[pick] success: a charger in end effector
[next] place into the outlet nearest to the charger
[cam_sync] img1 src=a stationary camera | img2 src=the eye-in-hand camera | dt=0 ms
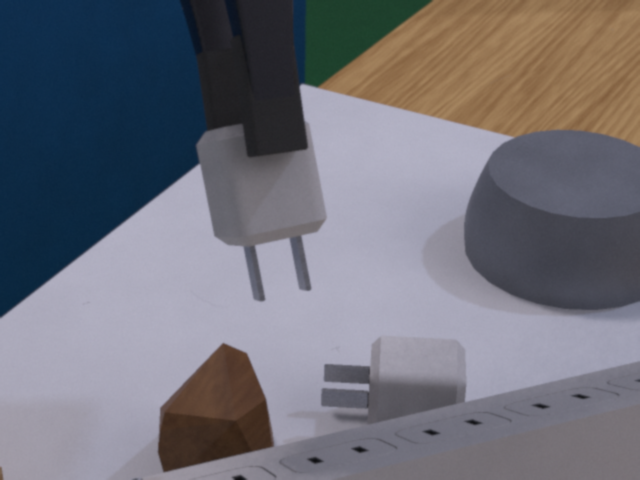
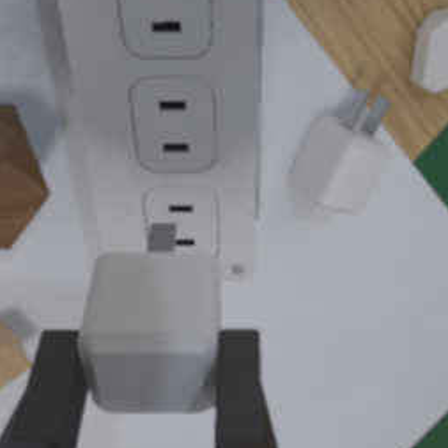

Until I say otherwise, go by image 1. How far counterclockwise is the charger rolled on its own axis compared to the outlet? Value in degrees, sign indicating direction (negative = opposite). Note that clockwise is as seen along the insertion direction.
0.0
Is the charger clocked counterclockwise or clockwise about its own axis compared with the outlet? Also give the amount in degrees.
0.0°
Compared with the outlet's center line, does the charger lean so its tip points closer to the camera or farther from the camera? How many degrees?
farther, 0.3°
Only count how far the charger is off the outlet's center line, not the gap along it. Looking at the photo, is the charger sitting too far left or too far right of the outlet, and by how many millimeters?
Too far left, 7 mm
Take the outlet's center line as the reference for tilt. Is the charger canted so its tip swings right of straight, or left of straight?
Right
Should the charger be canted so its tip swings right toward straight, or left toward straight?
Left
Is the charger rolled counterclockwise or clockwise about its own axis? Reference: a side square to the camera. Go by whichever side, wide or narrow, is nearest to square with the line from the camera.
counterclockwise
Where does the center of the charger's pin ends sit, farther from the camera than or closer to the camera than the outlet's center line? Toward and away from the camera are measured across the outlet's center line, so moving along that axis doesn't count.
closer
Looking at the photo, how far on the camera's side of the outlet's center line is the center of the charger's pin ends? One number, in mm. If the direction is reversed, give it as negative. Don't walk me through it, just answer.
3
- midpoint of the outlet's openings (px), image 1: (337, 454)
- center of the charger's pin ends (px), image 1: (282, 295)
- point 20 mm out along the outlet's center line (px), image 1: (325, 381)
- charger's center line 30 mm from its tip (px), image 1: (260, 182)
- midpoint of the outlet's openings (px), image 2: (174, 127)
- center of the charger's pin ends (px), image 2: (166, 245)
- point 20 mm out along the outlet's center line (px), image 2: (169, 164)
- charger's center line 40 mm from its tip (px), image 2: (152, 364)
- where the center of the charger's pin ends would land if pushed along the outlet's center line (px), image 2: (177, 152)
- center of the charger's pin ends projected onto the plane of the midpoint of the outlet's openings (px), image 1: (310, 461)
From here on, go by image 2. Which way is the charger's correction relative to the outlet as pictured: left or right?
Left
